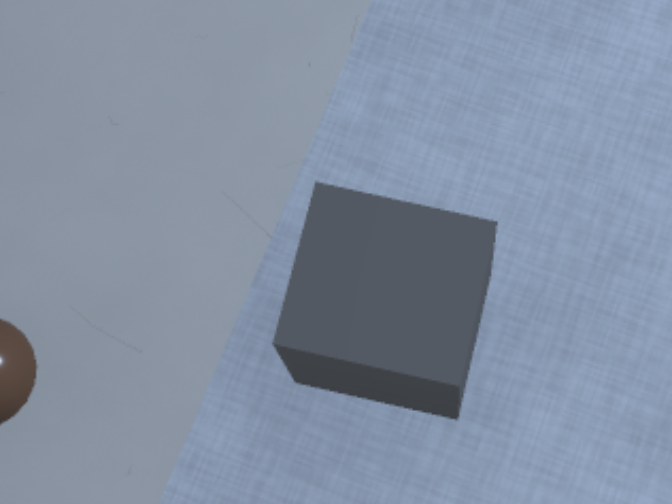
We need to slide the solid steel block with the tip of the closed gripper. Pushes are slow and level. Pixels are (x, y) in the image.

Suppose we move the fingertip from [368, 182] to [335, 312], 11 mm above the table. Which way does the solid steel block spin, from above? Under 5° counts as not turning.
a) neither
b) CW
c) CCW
c
